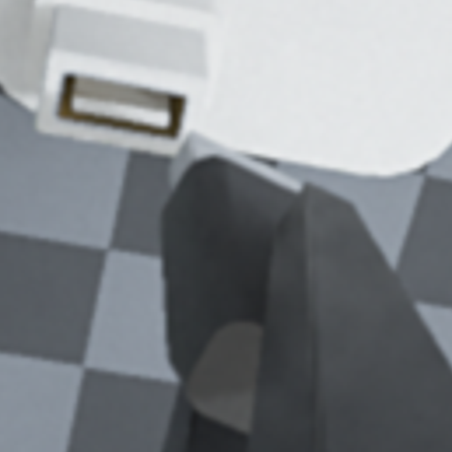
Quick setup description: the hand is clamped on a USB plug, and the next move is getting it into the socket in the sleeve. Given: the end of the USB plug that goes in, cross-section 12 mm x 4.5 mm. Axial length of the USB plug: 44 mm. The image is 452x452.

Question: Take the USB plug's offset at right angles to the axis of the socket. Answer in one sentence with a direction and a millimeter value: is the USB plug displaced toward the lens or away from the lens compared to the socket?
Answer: It is displaced 2.3 mm away from the lens.

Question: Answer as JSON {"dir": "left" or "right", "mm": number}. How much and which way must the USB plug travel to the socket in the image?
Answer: {"dir": "left", "mm": 10.9}

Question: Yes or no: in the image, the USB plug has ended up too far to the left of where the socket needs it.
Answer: No

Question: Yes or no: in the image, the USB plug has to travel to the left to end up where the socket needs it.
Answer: Yes

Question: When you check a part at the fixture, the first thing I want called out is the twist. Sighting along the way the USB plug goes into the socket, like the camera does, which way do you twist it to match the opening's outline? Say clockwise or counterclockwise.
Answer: counterclockwise

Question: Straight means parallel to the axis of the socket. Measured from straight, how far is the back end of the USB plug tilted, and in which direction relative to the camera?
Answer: 7°, toward the camera

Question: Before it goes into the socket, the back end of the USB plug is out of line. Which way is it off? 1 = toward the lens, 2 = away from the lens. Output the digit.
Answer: 1
